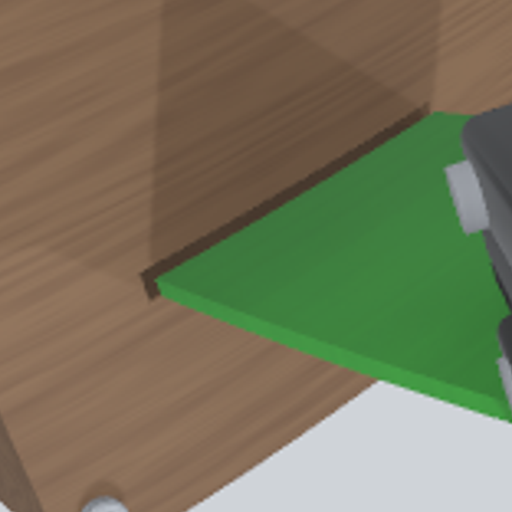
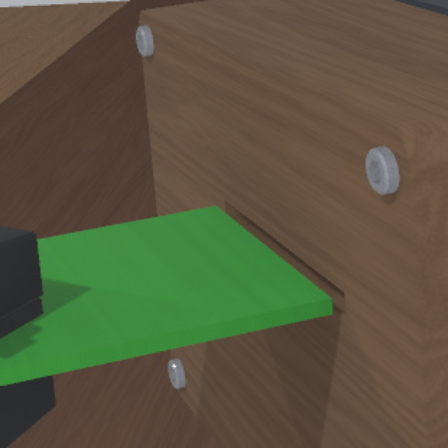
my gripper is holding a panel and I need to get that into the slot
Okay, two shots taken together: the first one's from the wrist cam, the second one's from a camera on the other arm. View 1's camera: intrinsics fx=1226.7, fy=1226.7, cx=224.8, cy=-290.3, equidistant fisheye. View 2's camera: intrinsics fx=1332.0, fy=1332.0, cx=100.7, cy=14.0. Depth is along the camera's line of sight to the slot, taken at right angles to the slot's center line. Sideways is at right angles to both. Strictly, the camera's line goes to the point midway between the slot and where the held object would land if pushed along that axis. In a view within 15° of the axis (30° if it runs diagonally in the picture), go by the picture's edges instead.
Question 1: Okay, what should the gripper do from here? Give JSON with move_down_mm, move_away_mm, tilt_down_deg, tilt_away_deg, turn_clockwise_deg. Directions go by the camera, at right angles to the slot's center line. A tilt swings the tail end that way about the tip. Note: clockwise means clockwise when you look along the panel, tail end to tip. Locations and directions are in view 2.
{"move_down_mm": 0.1, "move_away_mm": 0.0, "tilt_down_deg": 0, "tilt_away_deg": 0, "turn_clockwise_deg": 0}

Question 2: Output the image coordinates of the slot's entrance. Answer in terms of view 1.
(301, 197)

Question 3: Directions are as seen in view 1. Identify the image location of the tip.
(308, 199)

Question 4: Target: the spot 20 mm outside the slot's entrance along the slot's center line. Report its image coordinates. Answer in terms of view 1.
(421, 222)

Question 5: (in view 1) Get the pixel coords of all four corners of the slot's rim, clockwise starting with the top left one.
(141, 273), (428, 103), (435, 127), (151, 300)

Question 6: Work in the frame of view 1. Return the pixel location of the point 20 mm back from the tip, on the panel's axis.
(431, 225)

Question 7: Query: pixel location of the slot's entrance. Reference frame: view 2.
(277, 252)

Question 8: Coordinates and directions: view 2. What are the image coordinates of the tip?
(269, 254)

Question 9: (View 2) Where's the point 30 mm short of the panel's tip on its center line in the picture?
(75, 293)

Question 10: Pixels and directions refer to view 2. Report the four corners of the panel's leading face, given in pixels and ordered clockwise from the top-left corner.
(216, 205), (333, 298), (334, 313), (218, 218)

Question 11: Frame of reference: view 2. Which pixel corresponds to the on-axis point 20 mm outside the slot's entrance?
(150, 278)

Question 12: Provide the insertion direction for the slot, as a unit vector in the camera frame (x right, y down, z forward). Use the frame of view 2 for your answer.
[0.96, -0.14, 0.25]

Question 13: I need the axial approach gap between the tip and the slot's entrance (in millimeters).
1 mm

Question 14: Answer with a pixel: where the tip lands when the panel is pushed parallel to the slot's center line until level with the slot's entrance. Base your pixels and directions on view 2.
(277, 252)

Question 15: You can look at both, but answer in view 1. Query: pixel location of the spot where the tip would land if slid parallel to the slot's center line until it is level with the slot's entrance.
(301, 197)
